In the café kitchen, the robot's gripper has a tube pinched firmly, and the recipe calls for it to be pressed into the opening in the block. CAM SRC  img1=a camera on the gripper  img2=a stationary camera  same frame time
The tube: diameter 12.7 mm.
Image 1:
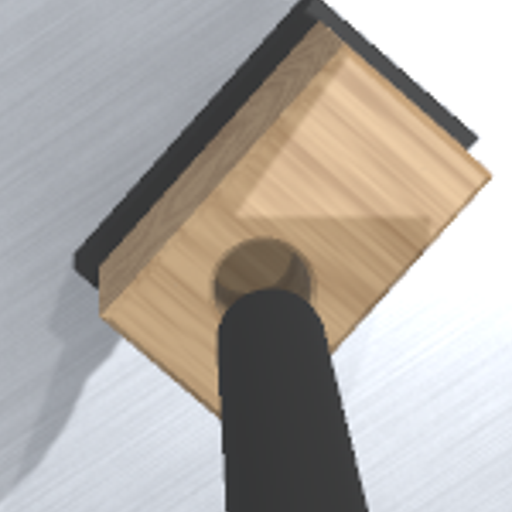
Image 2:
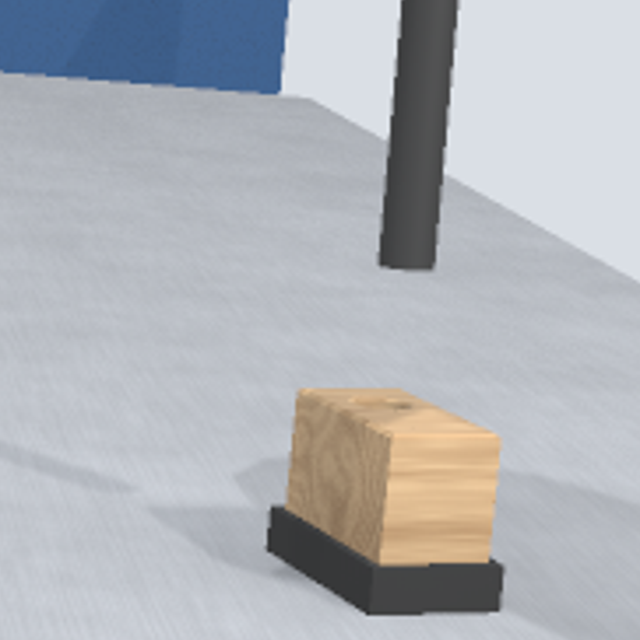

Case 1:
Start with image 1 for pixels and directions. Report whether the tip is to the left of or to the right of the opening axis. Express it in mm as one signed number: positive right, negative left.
-1.1
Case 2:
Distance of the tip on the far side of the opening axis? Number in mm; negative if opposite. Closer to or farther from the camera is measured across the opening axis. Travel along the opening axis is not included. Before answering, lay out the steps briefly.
Image 1: tip at [271, 341], opening at [262, 291]
Image 2: tip at [406, 268], opening at [381, 403]
Let g be the gap along the axis, d the offset away from image 1's camera, and s the offset to the right in image 1
s ≈ -1.1 mm
In image 1 it looks 5.7 mm out along the axis: 0.26 g + 0.96 d + 0.01 s = 5.7
In image 2 it looks 30.3 mm out along the axis: 0.98 g + 0.01 d - 0.19 s = 30.3
Solving: g = 30.7 mm, d = -2.4 mm
=> -2.4
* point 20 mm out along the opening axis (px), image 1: [277, 333]
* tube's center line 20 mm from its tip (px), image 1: [279, 400]
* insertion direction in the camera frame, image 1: [0.00, -0.10, 0.99]
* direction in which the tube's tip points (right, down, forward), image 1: [0.05, -0.13, 0.99]
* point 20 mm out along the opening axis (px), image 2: [389, 314]
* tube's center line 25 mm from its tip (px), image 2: [416, 156]
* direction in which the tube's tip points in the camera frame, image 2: [-0.09, 1.00, -0.01]
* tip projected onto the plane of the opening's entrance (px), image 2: [392, 403]
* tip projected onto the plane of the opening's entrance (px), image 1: [248, 276]
